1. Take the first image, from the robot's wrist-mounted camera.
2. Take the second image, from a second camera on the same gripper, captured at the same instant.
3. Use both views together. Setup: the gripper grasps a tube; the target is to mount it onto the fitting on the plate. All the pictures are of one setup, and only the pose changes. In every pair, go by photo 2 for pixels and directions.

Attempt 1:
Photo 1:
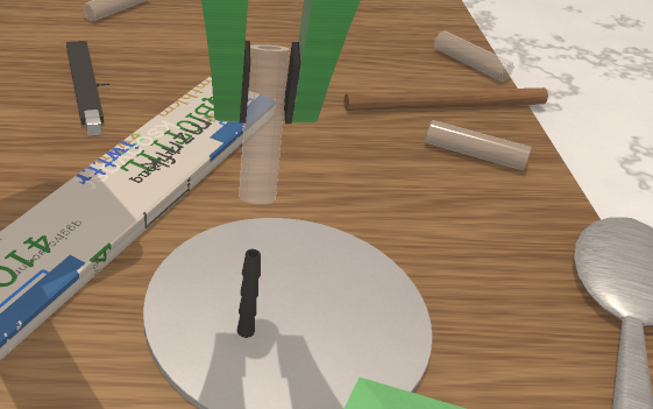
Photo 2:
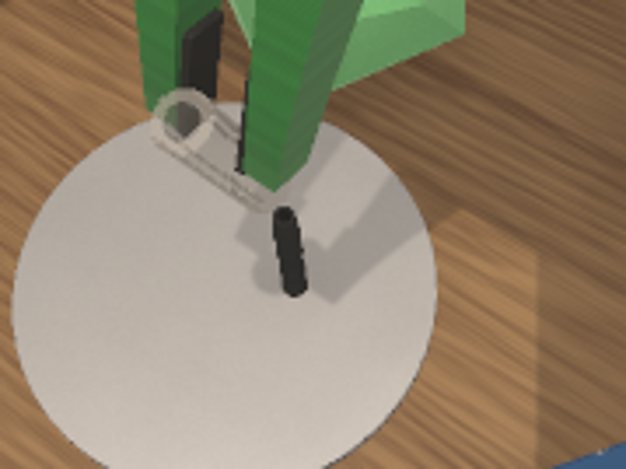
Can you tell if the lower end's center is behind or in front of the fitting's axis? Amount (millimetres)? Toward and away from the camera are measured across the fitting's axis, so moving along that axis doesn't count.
In front, 1.8 mm
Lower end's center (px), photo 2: (264, 186)
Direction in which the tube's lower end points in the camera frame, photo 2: [0.39, 0.16, 0.91]

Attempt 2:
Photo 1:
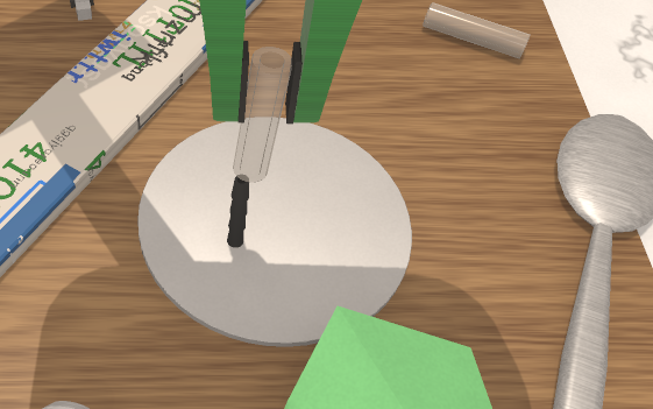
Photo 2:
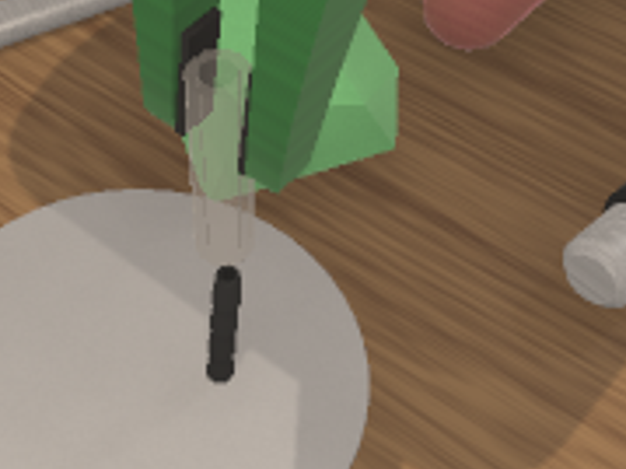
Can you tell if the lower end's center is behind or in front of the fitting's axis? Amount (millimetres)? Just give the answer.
Behind, 1.4 mm
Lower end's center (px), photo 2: (224, 244)
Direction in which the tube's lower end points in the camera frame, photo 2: [0.08, 0.59, 0.80]
